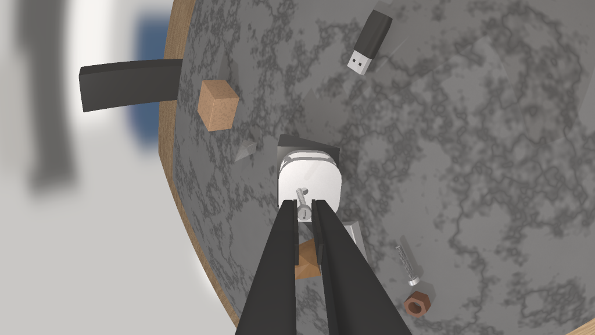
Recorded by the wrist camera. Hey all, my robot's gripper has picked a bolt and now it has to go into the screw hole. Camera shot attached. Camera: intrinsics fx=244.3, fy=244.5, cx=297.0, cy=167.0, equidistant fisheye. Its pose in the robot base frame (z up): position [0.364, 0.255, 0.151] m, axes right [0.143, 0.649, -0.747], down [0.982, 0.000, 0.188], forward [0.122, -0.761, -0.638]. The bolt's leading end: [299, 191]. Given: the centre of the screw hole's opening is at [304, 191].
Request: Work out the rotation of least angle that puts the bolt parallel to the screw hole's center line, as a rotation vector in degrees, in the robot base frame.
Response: [3, -1, 0]
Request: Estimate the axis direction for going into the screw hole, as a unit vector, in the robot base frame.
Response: [-0.20, -0.74, -0.65]
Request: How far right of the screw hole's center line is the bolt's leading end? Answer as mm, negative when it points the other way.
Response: -2.9
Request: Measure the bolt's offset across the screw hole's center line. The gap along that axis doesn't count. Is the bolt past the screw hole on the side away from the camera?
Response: No
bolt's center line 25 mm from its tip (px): [303, 210]
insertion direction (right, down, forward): [-0.02, -0.32, 0.95]
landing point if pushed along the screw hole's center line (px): [299, 188]
